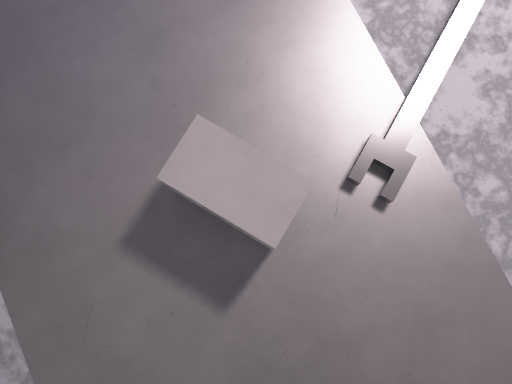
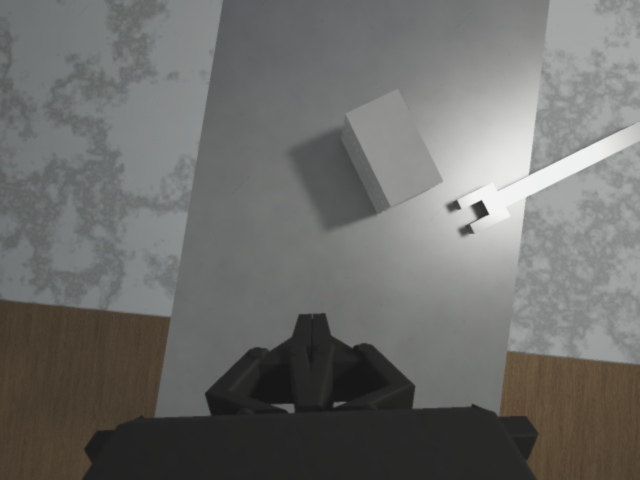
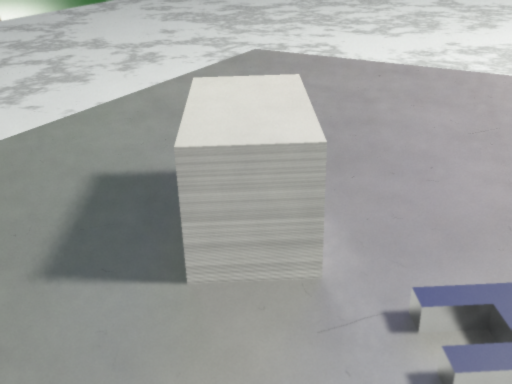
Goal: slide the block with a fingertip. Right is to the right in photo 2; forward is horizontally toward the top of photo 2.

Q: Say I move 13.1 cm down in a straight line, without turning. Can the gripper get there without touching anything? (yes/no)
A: yes
